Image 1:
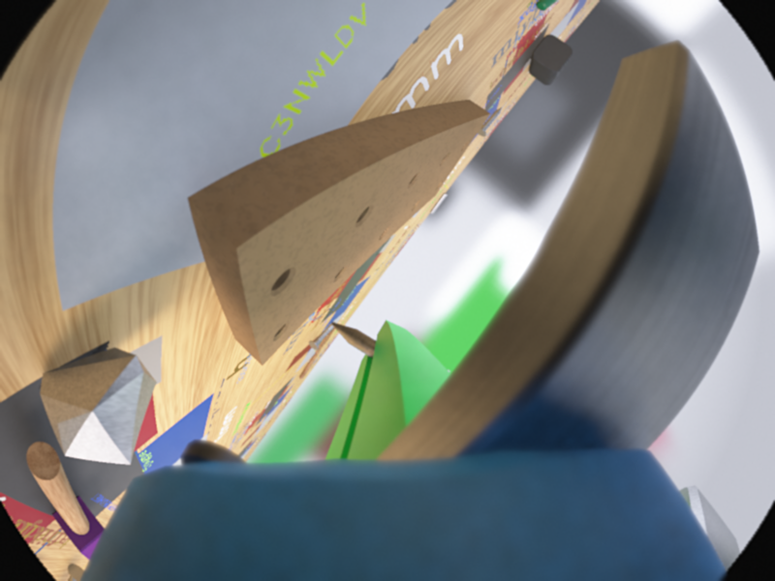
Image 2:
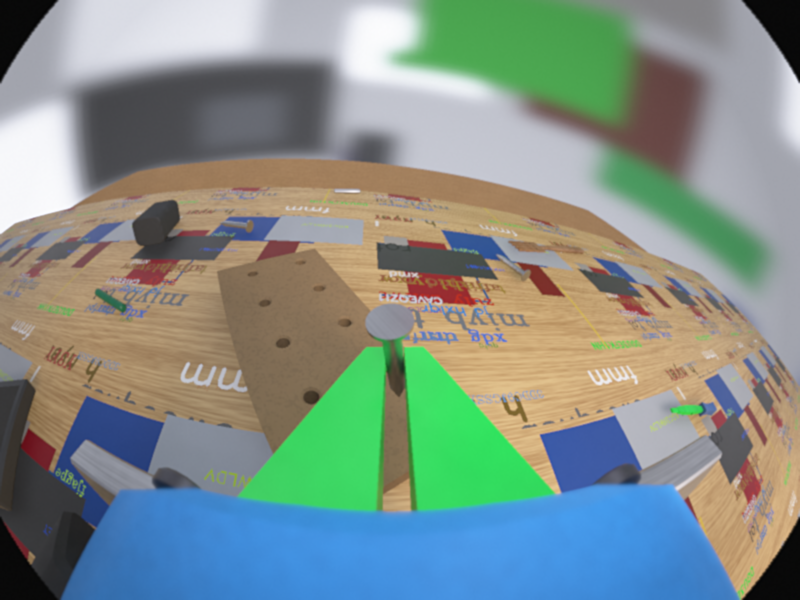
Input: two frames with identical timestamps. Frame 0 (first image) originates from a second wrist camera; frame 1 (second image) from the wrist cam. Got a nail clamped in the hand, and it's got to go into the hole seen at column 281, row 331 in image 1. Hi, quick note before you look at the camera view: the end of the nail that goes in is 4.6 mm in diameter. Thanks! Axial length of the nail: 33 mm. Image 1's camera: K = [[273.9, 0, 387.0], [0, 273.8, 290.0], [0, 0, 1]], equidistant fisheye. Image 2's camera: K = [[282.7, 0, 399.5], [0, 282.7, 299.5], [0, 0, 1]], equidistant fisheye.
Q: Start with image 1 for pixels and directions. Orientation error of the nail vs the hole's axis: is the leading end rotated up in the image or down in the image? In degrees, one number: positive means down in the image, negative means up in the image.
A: 6
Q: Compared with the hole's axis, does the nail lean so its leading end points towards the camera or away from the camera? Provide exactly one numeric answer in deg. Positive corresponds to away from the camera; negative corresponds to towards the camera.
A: 12
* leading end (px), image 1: (331, 322)
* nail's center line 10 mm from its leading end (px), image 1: (362, 342)
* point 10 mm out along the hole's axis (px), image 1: (307, 354)
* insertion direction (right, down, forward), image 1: [-0.78, -0.63, 0.03]
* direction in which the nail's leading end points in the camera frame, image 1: [-0.85, -0.48, 0.20]
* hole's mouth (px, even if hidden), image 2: (429, 423)
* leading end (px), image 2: (399, 396)
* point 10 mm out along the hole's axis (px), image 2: (437, 407)
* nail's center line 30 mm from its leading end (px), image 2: (390, 330)
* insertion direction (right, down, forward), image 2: [-0.15, 0.80, 0.59]
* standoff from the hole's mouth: 9.9 mm
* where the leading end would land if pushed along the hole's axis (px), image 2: (394, 412)
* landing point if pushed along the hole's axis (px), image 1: (304, 299)
